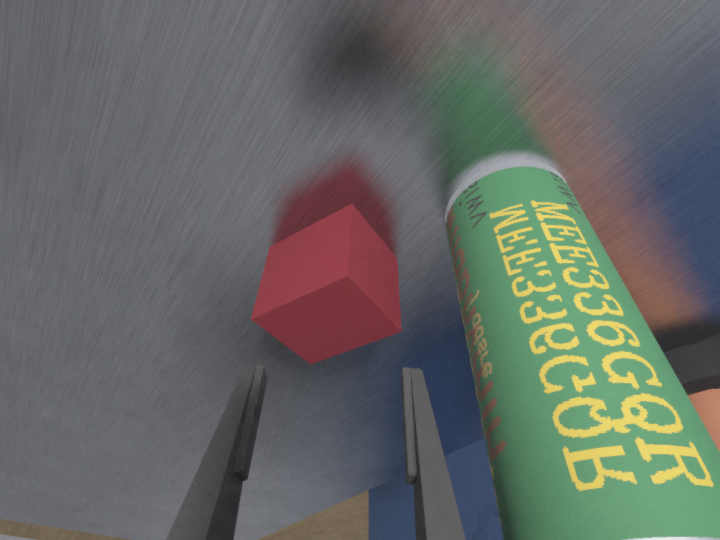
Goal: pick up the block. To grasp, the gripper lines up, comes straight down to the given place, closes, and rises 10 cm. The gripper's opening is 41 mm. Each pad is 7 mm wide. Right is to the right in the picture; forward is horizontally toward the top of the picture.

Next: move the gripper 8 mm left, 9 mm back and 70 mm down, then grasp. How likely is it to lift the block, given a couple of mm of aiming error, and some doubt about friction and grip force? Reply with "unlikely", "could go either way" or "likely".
unlikely

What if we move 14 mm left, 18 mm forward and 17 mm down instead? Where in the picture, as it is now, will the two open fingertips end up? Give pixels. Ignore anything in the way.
(220, 290) and (356, 292)

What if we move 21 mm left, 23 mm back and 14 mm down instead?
(227, 369) and (338, 371)

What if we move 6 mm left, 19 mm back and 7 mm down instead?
(261, 381) and (379, 383)
